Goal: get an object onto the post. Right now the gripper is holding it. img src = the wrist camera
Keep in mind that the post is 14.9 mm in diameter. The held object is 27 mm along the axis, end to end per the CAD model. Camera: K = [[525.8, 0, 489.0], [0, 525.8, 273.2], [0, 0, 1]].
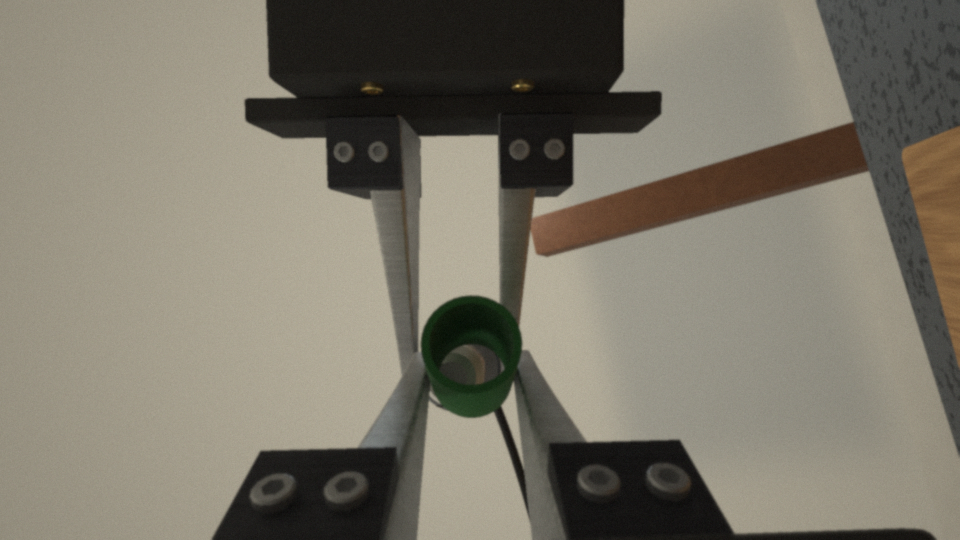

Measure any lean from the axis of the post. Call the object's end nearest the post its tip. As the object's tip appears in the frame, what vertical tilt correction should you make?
Tip tilted up

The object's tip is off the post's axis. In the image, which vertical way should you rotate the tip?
Up

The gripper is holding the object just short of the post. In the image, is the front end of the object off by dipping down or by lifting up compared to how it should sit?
down

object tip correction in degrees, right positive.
3

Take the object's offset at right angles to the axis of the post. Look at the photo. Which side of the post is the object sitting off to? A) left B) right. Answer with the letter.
B

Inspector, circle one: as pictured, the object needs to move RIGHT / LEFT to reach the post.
Left

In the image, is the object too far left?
No
